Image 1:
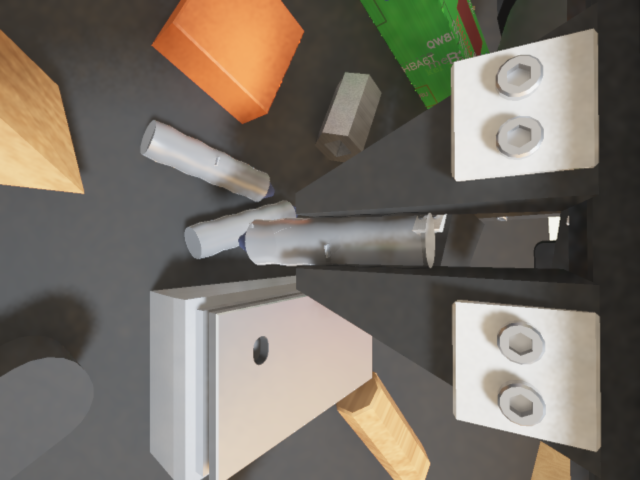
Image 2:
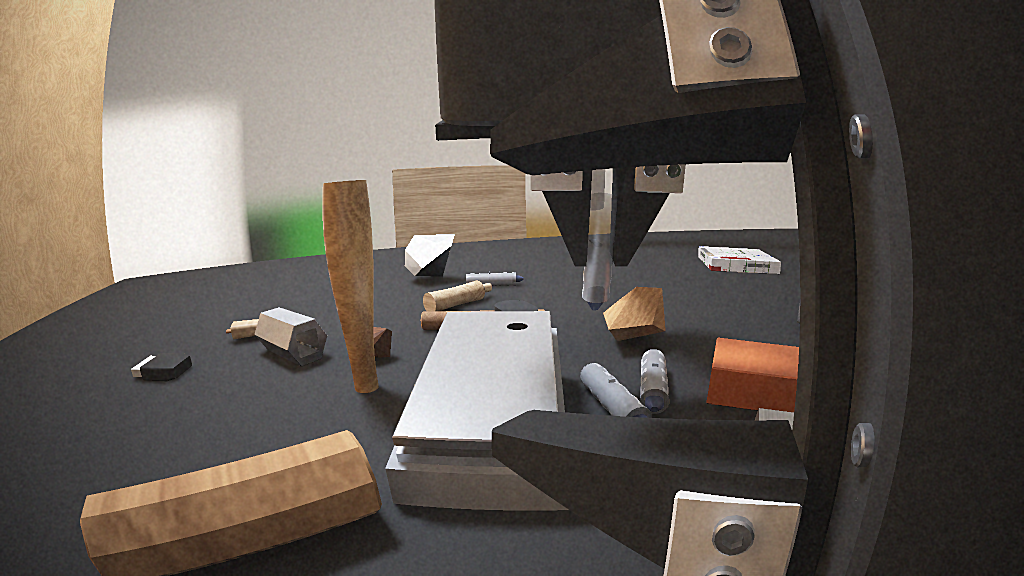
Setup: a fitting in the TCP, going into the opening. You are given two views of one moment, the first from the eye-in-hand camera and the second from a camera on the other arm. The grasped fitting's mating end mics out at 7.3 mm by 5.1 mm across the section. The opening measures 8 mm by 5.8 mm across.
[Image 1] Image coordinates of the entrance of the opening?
(261, 350)

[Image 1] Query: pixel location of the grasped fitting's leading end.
(241, 241)

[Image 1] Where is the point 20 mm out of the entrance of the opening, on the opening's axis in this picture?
(315, 366)

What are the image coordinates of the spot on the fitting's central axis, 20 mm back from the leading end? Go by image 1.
(306, 241)

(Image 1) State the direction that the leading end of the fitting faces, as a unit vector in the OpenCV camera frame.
[-0.88, 0.01, 0.47]

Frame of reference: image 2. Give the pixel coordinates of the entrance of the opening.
(517, 326)

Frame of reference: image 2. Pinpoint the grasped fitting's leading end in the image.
(594, 308)

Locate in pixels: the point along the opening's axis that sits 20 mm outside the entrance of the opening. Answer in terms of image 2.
(516, 278)

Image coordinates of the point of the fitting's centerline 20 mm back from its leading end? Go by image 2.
(598, 265)

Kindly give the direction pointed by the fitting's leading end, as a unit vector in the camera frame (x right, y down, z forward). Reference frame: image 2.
[0.02, 0.87, 0.49]

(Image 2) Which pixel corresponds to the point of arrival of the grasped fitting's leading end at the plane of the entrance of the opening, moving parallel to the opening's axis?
(594, 315)

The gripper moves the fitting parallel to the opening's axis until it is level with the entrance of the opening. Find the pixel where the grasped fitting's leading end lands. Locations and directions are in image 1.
(234, 241)

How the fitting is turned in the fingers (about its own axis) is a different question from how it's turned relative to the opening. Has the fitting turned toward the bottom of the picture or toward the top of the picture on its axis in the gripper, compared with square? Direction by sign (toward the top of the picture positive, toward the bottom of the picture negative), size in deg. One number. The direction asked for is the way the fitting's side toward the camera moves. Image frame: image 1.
-20

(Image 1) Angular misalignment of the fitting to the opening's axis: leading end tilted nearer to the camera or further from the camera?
Nearer

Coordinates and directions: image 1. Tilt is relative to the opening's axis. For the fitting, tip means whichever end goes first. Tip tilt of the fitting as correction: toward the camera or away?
As correction, the tip should be tilted 8° away from the camera.

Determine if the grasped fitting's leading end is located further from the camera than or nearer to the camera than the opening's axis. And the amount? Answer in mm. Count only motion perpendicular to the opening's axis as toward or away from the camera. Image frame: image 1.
17.5 mm nearer

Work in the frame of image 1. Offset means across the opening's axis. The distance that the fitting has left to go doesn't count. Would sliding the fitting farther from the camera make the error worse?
No

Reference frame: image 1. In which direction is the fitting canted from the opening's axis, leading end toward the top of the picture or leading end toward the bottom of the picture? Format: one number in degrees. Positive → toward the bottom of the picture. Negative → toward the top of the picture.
3

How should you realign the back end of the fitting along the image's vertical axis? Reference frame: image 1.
Tilt it down

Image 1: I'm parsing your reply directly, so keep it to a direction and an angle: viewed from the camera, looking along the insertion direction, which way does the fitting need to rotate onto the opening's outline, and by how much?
clockwise 20°

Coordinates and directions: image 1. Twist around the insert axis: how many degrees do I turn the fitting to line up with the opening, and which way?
20°, clockwise

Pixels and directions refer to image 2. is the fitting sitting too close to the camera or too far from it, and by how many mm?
too far from the camera, 11.4 mm

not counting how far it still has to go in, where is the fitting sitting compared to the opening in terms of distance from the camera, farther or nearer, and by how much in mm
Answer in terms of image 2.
farther, 11.4 mm
